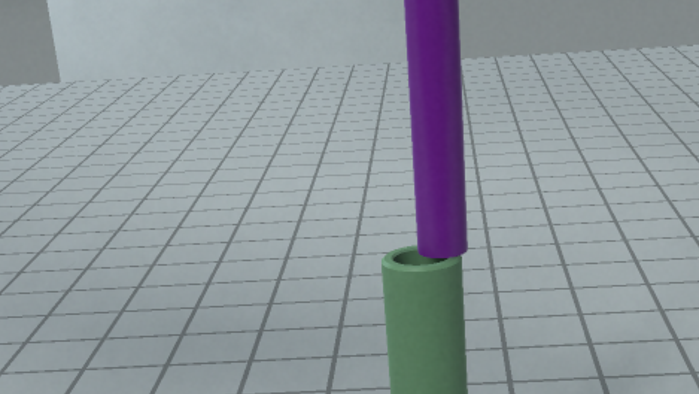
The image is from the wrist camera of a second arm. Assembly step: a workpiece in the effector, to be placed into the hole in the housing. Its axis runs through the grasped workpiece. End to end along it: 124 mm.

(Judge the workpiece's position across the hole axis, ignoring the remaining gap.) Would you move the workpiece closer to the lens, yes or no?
Yes
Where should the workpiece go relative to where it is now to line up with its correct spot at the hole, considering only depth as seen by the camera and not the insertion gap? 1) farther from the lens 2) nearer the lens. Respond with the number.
2
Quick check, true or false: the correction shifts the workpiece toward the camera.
True
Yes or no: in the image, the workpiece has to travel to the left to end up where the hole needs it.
Yes
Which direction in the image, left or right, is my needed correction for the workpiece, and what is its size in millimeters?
Left, 2.7 mm
